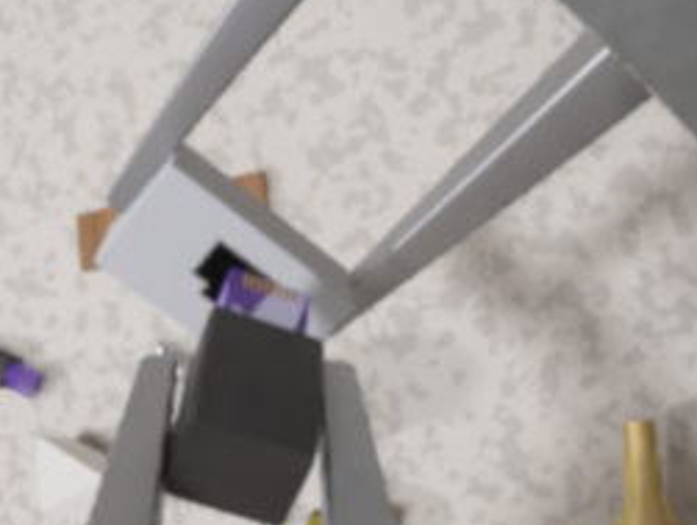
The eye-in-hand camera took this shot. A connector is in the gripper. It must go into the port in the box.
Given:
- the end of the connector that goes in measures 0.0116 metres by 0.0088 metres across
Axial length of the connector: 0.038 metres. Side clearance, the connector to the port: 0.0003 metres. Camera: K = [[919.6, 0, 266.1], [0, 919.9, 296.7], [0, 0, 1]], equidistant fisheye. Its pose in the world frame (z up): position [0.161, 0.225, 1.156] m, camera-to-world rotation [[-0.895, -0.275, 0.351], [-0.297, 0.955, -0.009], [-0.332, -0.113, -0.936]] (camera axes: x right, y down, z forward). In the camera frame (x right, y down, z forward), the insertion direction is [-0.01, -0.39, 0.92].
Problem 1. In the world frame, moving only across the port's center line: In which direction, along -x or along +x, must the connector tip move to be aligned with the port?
+x

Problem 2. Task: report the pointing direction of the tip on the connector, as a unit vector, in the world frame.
[0.38, -0.52, -0.77]

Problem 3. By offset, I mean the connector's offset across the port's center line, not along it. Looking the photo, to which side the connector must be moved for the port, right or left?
Left

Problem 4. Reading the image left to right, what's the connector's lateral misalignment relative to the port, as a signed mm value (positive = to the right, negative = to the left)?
+4.5 mm

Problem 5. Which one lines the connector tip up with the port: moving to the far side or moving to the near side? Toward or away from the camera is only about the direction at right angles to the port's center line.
Far side

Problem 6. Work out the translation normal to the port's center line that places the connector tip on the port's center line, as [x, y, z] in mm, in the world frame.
[3.5, 6.5, -1.1]

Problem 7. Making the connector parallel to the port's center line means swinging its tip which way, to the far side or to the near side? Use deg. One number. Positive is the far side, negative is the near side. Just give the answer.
+8

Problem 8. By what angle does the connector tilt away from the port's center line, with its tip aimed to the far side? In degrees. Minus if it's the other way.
-8

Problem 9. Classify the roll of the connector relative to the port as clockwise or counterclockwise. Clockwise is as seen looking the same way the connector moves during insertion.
Counterclockwise

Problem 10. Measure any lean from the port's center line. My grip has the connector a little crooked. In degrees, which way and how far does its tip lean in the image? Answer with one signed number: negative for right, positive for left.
-4°

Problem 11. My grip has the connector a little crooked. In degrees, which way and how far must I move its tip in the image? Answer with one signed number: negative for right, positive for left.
4°

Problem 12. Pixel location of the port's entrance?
(234, 278)

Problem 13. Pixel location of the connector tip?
(263, 299)

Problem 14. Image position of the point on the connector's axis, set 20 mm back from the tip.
(251, 381)

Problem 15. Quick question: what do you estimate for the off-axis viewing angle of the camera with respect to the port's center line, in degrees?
22°

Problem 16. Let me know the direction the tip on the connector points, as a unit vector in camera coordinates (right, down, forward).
[0.07, -0.51, 0.86]

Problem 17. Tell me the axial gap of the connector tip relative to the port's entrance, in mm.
22.6 mm

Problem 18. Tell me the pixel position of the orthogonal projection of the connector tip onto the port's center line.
(231, 335)

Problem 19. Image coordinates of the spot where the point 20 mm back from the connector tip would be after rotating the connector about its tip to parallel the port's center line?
(264, 362)

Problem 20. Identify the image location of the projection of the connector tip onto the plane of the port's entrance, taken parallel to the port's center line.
(262, 245)
